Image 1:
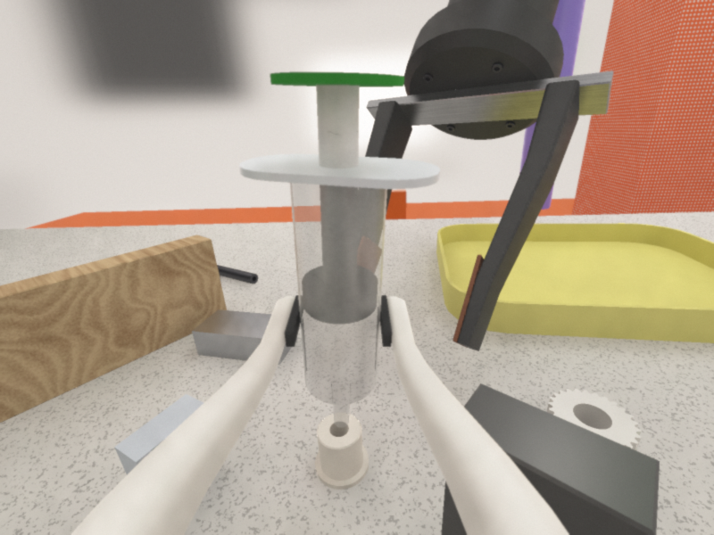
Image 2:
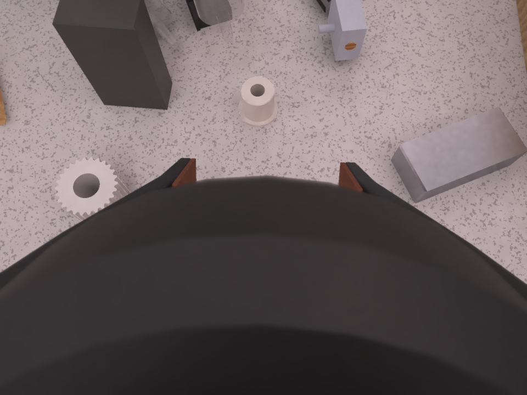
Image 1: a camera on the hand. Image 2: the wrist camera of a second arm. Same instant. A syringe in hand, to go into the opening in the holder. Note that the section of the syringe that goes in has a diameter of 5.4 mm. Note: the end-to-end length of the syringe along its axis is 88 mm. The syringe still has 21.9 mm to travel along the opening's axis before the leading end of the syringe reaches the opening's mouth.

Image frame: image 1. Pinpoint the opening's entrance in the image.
(339, 428)
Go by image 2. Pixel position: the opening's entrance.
(257, 90)
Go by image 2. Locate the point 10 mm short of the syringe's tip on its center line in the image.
(224, 21)
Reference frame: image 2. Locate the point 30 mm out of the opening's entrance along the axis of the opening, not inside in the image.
(256, 49)
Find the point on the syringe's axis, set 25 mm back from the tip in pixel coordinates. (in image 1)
(340, 355)
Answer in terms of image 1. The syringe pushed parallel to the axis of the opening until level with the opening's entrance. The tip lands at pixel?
(345, 473)
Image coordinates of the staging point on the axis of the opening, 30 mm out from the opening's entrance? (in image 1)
(333, 361)
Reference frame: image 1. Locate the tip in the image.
(341, 421)
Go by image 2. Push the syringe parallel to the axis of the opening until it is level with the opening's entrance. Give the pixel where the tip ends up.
(232, 68)
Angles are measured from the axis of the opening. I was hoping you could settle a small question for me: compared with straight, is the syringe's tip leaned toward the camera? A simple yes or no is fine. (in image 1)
No
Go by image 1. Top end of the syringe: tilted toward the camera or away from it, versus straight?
Toward
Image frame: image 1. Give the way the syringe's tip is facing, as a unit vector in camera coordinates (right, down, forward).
[-0.01, 0.89, 0.46]
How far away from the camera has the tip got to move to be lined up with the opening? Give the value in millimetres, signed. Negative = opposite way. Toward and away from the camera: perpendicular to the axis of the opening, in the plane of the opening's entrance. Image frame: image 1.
17.5
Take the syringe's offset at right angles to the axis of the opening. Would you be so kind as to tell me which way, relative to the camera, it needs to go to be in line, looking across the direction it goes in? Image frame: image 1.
Away from the camera
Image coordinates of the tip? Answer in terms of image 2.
(228, 38)
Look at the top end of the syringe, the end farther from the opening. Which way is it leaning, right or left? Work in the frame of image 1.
Right
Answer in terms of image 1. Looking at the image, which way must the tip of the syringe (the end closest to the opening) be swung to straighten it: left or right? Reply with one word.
right
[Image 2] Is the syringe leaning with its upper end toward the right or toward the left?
Its upper end is leaning toward the left.
